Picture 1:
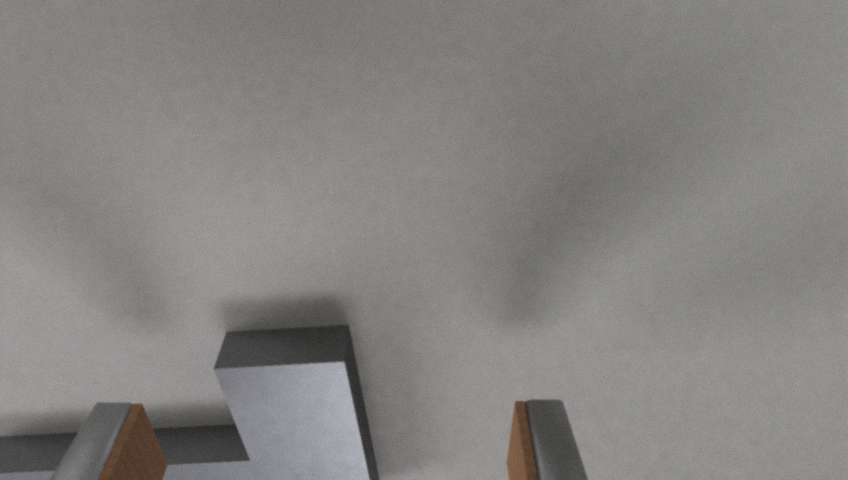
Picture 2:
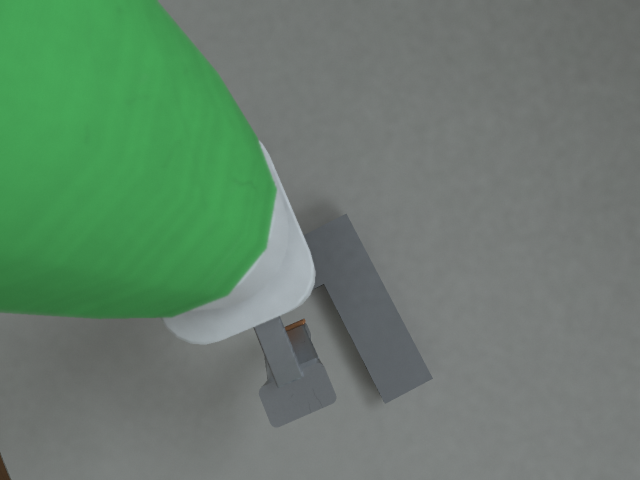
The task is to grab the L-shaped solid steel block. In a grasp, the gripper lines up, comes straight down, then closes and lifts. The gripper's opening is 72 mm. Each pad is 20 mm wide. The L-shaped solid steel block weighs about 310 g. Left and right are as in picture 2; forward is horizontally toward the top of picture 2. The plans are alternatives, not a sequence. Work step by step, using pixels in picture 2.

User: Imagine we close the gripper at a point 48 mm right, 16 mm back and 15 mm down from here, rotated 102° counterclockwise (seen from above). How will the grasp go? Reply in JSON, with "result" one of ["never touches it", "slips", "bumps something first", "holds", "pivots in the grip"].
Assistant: Open fingertips: [295, 330] and [406, 253]
Their height above the table: 7 mm
Way in: clear.
The fingers overlap it by 4 mm from their tips.
Width at the pads: 29 mm
Once gripped, the pads press on it head-on.
Weight: about 310 g
Center of mass: [344, 298], 8 mm horizontally from the middle of where it's gripped
The pads can hold that.
Answer: {"result": "holds"}

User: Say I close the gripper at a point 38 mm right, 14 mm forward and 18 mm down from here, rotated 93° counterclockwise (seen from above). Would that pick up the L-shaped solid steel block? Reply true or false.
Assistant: Open fingertips: [274, 266] and [392, 208]
Their height above the table: 4 mm
Way in: a finger hits the L-shaped solid steel block at [266, 253].
Answer: false

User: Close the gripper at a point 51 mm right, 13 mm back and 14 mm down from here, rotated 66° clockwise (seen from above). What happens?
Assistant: Open fingertips: [310, 336] and [402, 237]
Their height above the table: 8 mm
Way in: clear.
The fingers overlap it by 3 mm from their tips.
Width at the pads: 35 mm
Once gripped, the pads press on it head-on.
Weight: about 310 g
Center of mass: [344, 298], 8 mm horizontally from the middle of where it's gripped
The pads can hold that.
Answer: It's held firmly, and lifts cleanly.

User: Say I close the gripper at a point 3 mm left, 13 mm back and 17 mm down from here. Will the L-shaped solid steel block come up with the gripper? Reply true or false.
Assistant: Open fingertips: [232, 224] and [282, 348]
Their height above the table: 5 mm
Way in: clear.
The fingers overlap it by 6 mm from their tips.
Width at the pads: 28 mm
Once gripped, the pads press on it head-on.
Weight: about 310 g
Center of mass: [344, 298], 44 mm horizontally from the middle of where it's gripped
The pads can hold that.
Answer: true

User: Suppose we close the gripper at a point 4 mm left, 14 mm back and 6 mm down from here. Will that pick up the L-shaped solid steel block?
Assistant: Open fingertips: [226, 224] and [278, 354]
Their height above the table: 16 mm
Way in: clear.
Between the pads: nothing. They close 5 mm short of it.
Answer: No.
